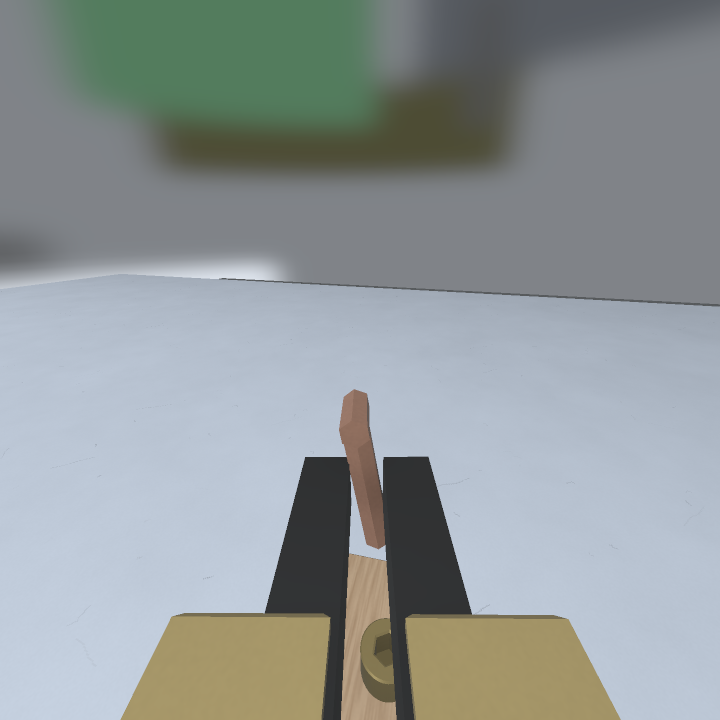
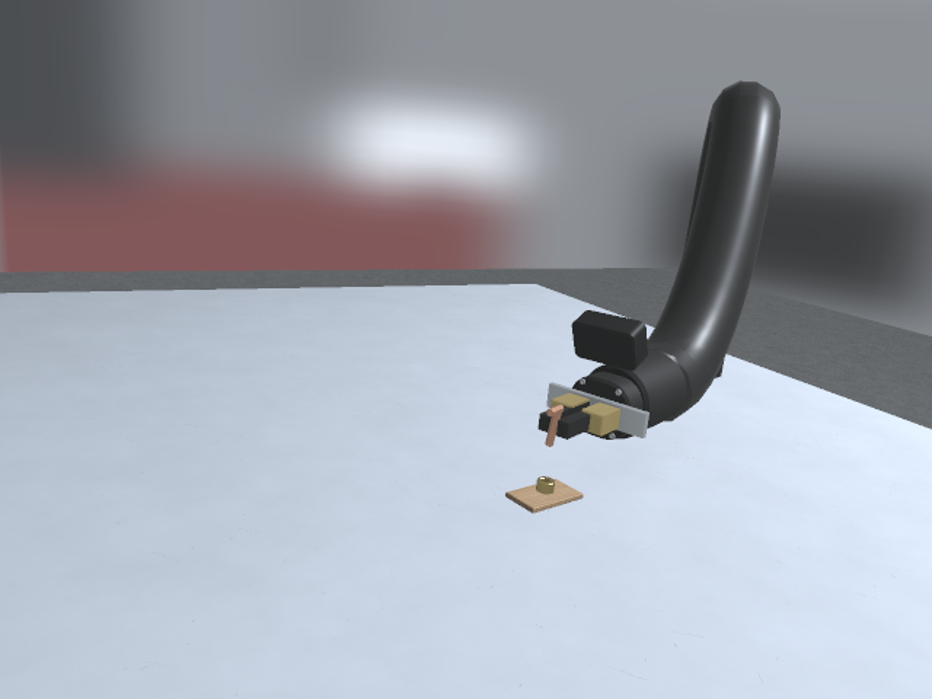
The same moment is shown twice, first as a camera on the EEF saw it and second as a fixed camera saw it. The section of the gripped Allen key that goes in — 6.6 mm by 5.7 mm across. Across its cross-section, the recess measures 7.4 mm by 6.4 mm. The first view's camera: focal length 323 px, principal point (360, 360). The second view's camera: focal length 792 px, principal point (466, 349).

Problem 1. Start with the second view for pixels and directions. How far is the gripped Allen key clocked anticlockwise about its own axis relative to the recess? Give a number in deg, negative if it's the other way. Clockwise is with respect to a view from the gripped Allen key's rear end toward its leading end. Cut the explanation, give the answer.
12
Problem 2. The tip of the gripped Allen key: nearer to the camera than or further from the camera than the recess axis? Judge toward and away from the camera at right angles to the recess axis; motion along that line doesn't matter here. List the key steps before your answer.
The second view: leading end at (548, 445), recess at (546, 480)
The first view: leading end at (378, 538), recess at (387, 647)
Let g be the gap along the axis, d the offset away from the second view's camera, and s the offset to the right in the second view
s ≈ -1.2 mm
In the second view it looks 26.8 mm out along the axis: 0.91 g + 0.41 d = 26.8
In the first view it looks 19.5 mm out along the axis: 0.44 g - 0.71 d - 0.54 s = 19.5
Solving: g = 32.4 mm, d = -6.5 mm
Final answer: nearer
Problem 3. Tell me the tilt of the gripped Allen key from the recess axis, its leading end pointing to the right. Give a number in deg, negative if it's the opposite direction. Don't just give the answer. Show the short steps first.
Leading end at (548, 445)
30 mm back along its center line: (557, 411)
If it were straight, that would be at (553, 408)
The difference has a component of 4.6 px to the right
At about 1.32 px/mm, that's 4.6 / 1.32 = 3.5 mm
Its rear end leans asin(3.5 / 30) = 7° that way, so its leading end points to the left
Final answer: -7
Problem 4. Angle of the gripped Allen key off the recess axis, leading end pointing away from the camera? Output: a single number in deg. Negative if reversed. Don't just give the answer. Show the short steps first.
If it were straight, the gripped Allen key would be seen about 69° from end-on
It's seen about 62° from end-on
Its rear end leans 69 - 62 = 7° nearer to the camera, so its leading end points further from the camera
Final answer: 7
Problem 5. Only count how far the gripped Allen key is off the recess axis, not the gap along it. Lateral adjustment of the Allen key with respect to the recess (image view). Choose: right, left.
Right
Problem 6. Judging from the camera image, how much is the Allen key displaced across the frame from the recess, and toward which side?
1.2 mm toward the left
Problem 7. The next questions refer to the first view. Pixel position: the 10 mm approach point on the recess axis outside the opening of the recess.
(388, 624)
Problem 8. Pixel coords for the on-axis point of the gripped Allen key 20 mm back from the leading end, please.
(364, 471)
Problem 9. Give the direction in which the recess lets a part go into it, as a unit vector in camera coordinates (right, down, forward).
[0.01, 0.93, 0.38]
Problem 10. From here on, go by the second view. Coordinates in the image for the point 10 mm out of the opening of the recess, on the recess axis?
(547, 468)
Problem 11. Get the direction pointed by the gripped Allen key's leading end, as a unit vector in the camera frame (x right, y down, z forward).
[-0.18, 0.91, 0.38]
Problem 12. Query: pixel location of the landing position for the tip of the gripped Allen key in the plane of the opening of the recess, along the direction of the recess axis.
(544, 483)
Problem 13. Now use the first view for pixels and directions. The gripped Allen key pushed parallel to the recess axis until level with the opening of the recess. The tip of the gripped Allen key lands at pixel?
(377, 621)
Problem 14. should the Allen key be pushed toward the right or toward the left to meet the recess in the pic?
toward the right
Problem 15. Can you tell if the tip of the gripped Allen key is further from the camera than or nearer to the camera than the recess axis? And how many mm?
5.9 mm further
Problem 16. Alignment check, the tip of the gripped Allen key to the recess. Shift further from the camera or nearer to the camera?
nearer
